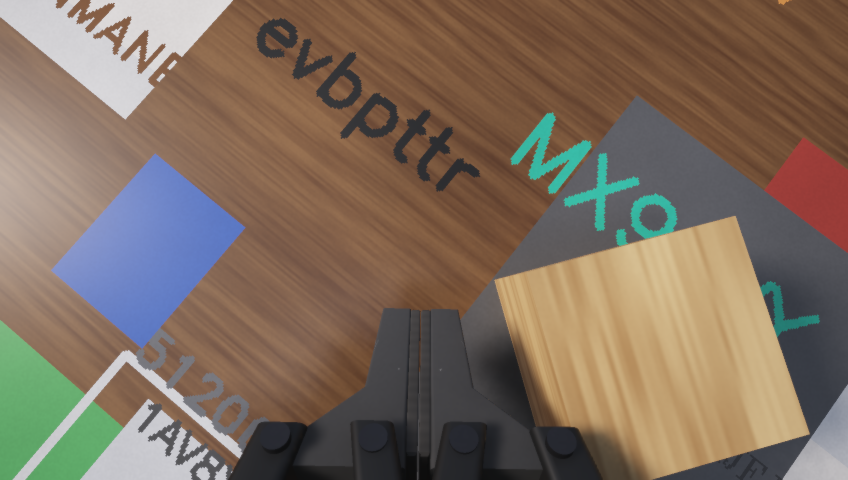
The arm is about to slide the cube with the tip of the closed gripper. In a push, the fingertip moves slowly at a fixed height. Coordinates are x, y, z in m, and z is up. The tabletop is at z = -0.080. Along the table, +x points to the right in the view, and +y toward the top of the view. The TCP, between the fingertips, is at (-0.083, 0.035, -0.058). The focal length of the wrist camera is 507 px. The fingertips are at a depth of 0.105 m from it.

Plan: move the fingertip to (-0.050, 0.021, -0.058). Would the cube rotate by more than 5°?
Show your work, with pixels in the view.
The push goes from (420, 328) to (579, 397).
In the view, it goes mostly right.
The center of mass is at (621, 342). Projected to the push's height, it's at (626, 343).
The push's line passes below the center of mass.
Pushing right, below the center of mass, turns it counterclockwise.
Answer: Yes
